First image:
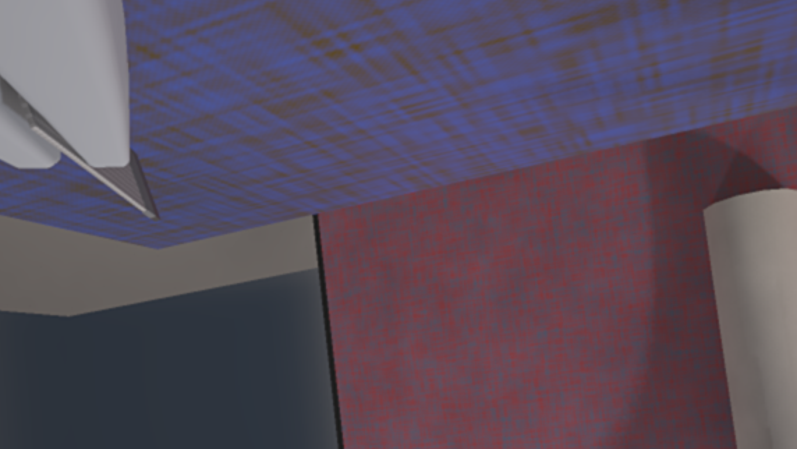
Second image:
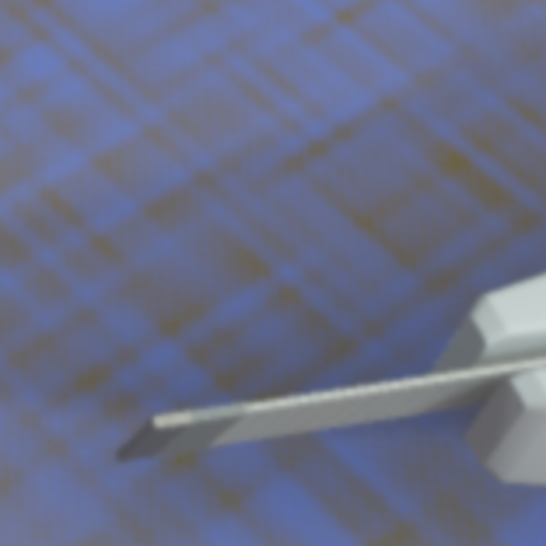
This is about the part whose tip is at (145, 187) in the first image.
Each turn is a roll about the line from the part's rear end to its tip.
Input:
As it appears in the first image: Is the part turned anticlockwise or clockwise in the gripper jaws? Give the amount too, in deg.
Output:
Anticlockwise, 18°
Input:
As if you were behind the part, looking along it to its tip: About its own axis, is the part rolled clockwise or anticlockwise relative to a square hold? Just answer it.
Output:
Anticlockwise
